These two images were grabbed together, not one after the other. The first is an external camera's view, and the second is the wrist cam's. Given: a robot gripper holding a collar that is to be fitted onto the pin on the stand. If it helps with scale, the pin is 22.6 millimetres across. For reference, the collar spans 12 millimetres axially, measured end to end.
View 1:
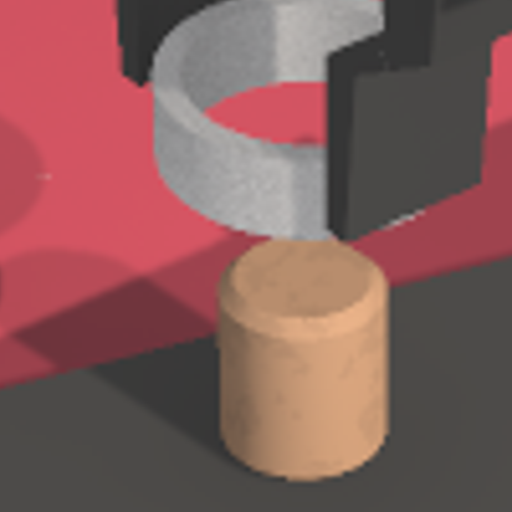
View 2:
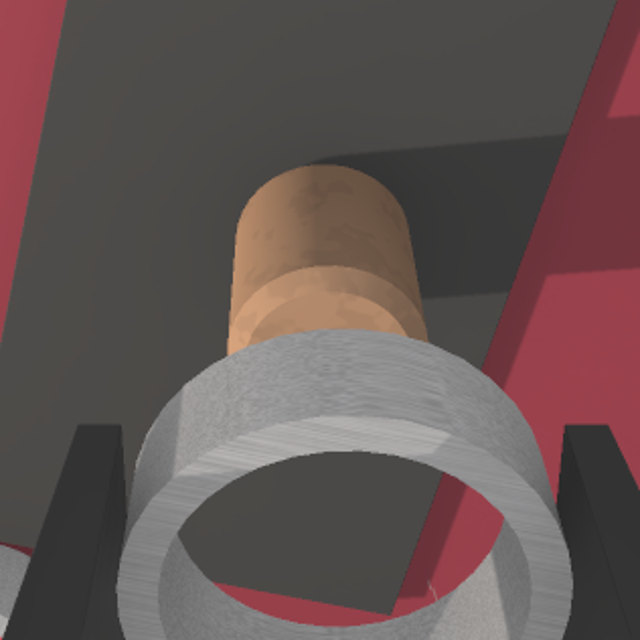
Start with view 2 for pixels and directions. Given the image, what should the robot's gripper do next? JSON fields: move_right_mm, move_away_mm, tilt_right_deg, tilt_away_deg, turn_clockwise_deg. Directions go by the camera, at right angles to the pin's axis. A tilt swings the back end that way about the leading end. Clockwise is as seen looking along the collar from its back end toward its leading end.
{"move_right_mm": -0.4, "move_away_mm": -1.6, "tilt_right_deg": 0, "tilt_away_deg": 0, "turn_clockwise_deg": 0}
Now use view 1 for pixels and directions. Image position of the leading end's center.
(308, 151)
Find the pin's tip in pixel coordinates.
(302, 276)
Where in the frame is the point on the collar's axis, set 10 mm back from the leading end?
(308, 87)
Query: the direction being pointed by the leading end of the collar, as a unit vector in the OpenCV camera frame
[-0.07, 0.76, 0.65]
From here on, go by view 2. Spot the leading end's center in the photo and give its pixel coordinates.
(339, 499)
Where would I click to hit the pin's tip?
(328, 363)
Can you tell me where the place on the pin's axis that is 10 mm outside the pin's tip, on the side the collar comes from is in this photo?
(331, 422)
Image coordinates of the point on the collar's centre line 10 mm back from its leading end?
(343, 580)
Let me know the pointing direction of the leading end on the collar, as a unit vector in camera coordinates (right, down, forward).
[0.00, -0.37, 0.93]
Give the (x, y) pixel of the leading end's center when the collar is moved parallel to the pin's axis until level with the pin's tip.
(332, 374)
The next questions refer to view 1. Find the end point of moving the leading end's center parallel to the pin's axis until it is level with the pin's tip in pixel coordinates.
(309, 271)
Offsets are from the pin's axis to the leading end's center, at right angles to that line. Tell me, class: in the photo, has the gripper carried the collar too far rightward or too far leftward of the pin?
It has carried it too far rightward.
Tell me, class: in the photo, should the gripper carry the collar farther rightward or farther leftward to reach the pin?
It should carry it farther leftward.
